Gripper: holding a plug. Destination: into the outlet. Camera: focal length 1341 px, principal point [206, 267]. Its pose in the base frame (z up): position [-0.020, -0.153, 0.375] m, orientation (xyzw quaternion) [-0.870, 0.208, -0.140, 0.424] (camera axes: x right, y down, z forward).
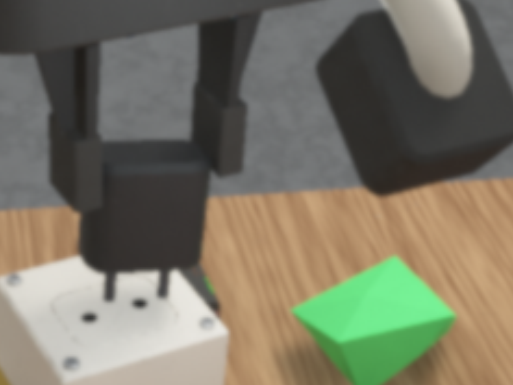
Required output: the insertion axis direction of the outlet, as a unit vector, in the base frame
[0.00, 0.00, -1.00]
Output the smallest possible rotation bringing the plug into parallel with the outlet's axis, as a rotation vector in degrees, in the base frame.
[7, -6, 0]
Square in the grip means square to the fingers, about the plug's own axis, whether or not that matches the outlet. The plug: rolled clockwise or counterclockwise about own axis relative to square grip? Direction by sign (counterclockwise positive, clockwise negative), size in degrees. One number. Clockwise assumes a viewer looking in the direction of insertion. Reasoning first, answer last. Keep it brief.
Across its tip, its midline runs from [102, 300] to [168, 296]
Square in the fingers, that would run from [105, 304] to [165, 292]
So it's rolled about 13° clockwise
So: -13
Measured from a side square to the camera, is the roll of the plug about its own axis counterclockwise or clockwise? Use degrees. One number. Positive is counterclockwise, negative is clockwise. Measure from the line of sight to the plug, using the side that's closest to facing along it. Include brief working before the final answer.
Across its tip, its midline runs from [102, 300] to [168, 296]
Square to the camera, that would run from [102, 295] to [169, 301]
So it's rolled about 16° counterclockwise
So: 16
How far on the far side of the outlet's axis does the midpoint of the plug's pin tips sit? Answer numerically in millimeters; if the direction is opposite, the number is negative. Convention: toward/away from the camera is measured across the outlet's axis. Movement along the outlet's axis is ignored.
4.1
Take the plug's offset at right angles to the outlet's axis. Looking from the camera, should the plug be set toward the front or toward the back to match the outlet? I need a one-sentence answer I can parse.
It should be set toward the front.
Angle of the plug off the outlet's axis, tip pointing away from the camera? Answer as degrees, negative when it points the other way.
-9
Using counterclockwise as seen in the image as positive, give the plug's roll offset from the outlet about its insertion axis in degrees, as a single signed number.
-13
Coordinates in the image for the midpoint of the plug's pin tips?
[135, 298]
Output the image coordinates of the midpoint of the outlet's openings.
[114, 310]
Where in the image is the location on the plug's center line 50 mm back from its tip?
[146, 165]
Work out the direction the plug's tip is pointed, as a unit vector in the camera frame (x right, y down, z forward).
[-0.10, 0.88, 0.47]
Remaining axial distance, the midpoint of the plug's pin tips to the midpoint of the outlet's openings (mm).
2.4 mm
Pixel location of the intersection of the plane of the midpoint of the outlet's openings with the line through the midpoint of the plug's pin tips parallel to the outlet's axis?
[135, 303]
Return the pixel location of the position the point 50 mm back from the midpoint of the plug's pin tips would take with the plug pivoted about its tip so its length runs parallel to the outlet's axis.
[141, 176]
